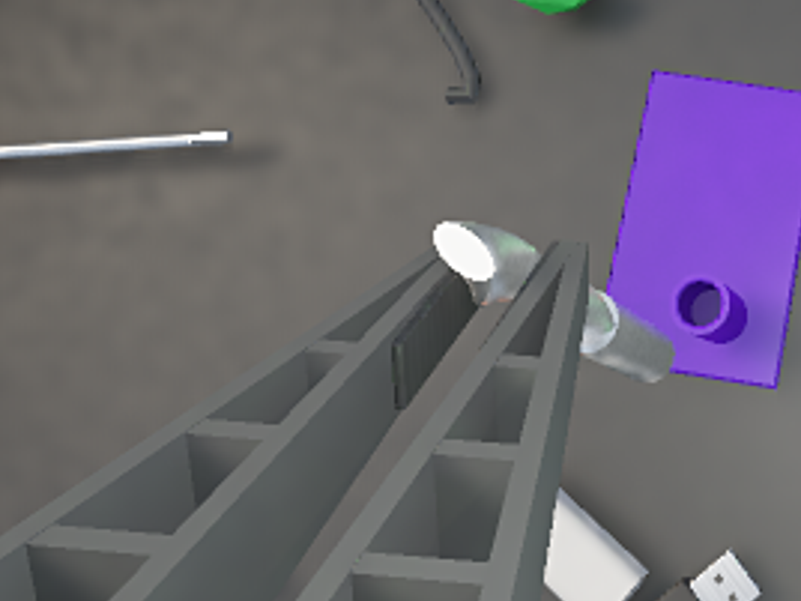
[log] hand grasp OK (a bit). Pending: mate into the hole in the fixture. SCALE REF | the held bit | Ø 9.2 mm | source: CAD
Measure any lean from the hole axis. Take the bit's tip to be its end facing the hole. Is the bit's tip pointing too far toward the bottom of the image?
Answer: Yes
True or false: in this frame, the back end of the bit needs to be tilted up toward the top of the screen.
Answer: False
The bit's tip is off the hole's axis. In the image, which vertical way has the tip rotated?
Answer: Down
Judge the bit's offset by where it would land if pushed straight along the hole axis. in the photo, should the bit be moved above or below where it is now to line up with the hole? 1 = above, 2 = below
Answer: 1
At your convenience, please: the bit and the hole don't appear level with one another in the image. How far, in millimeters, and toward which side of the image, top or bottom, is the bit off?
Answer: Toward the bottom, 14.0 mm
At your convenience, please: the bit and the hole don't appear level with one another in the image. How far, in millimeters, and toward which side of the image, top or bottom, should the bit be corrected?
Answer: Toward the top, 14.0 mm
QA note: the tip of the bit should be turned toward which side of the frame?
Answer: Left
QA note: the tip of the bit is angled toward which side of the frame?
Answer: Right
